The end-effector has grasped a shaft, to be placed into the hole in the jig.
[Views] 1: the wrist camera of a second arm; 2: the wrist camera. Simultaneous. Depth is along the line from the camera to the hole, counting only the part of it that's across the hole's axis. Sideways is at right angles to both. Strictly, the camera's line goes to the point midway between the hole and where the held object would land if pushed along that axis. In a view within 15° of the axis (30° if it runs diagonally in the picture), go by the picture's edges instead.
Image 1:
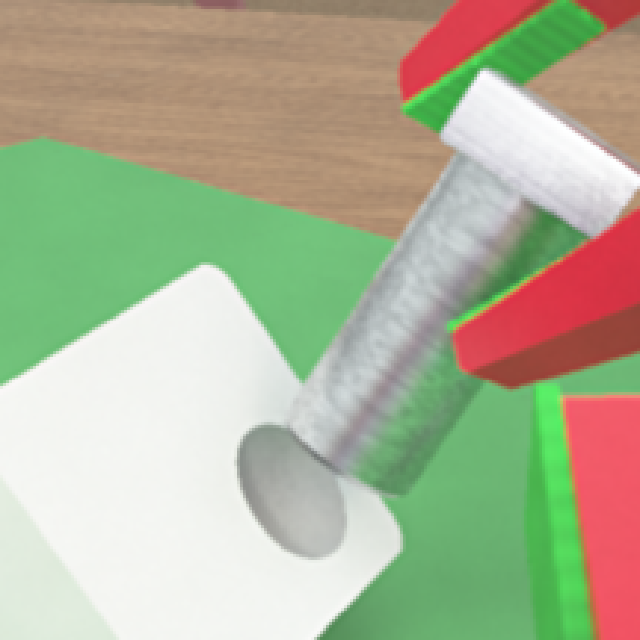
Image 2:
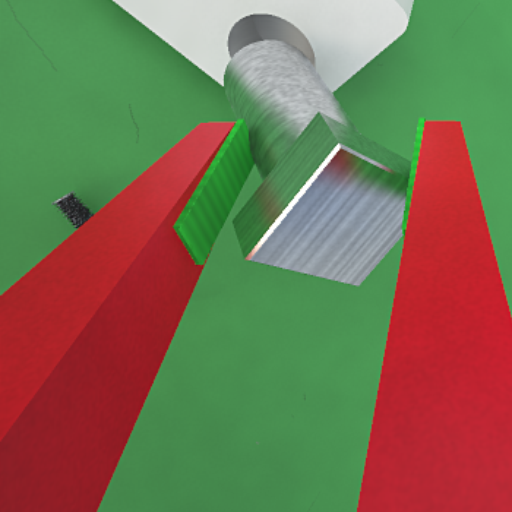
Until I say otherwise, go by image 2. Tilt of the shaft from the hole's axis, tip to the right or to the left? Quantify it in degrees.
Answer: Left, 24°
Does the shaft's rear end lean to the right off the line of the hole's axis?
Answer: Yes
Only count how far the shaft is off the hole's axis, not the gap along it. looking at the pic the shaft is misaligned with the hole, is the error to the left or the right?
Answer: to the right
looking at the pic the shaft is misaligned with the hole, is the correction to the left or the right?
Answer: to the left
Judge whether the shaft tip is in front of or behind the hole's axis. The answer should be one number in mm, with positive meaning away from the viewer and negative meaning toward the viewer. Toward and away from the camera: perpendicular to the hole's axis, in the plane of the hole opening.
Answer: 1
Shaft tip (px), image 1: (342, 459)
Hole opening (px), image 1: (292, 491)
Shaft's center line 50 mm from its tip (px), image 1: (530, 180)
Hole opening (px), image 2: (272, 55)
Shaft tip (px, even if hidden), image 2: (269, 78)
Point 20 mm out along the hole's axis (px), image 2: (246, 92)
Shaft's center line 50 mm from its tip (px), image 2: (332, 193)
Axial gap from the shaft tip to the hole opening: 9 mm
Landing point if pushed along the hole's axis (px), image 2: (280, 62)
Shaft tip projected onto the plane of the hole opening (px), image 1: (300, 484)
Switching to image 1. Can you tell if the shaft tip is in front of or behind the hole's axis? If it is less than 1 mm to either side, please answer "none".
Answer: Behind
